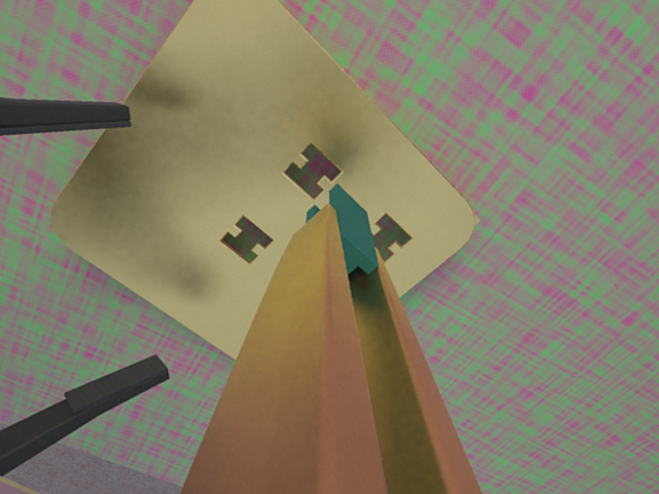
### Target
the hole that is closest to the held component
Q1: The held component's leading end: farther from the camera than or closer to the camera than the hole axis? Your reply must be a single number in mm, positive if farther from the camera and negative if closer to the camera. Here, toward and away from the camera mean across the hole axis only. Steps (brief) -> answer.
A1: Leading end at (336, 211), hole at (312, 172)
Gap along the axis ≈ 31.8 mm
Pushed straight in, it lands at (337, 183)
Its miss has a component of 8.5 px farther from the camera
Scale that way ≈ 2.24 px/mm
Offset = 8.5 / 2.24 = 3.8 mm
Final answer: 3.8
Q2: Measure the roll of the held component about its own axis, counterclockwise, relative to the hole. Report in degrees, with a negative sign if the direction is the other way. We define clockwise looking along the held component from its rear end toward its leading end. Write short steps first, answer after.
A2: Across its leading end, its midline runs from (321, 225) to (352, 197)
Matched to the hole, that would run from (322, 225) to (352, 197)
So it's rolled about 2° clockwise
Final answer: -2
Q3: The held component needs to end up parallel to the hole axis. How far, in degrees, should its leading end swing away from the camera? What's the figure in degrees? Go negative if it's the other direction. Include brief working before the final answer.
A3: If it were straight, the held component would be seen about 22° from end-on
It's seen about 24° from end-on
Its rear end leans 24 - 22 = 2° farther from the camera, so its leading end points closer to the camera
Final answer: 2
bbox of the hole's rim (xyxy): [286, 145, 339, 198]
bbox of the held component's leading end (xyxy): [309, 184, 364, 237]
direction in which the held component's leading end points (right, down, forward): [-0.02, -0.49, 0.87]
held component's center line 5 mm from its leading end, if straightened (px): (336, 216)
